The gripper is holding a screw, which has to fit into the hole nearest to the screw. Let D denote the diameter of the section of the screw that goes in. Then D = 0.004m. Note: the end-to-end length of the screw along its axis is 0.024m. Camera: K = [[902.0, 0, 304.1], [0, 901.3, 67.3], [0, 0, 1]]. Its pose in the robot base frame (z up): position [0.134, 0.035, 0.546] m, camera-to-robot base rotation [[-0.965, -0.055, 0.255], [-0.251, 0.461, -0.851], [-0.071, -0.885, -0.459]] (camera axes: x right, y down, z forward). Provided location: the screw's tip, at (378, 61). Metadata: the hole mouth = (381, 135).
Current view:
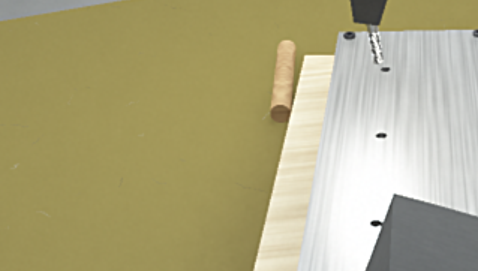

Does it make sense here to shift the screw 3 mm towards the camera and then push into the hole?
Not yet. That move goes the wrong way. Tilt the screw's rear end 6.7° right and 3.9° towards the camera, pivoting on its tip. Move the screw 3 mm away from the camera. Then push it straight in.

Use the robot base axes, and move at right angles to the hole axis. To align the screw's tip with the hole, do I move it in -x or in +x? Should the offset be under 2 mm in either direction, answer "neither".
neither

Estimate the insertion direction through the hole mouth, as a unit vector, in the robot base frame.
[0.00, 0.00, -1.00]

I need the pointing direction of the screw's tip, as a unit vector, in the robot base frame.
[-0.13, 0.04, -0.99]

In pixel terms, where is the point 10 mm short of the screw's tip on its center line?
(373, 36)

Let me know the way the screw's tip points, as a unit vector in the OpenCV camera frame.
[0.18, 0.90, 0.39]

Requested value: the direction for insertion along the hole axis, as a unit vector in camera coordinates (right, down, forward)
[0.07, 0.89, 0.46]

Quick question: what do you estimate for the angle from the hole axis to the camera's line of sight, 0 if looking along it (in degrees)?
58.1

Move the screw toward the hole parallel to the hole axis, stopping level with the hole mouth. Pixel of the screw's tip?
(381, 140)

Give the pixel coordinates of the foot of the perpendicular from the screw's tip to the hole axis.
(378, 57)

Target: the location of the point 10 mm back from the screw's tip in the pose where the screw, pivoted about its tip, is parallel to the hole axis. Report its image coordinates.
(377, 36)
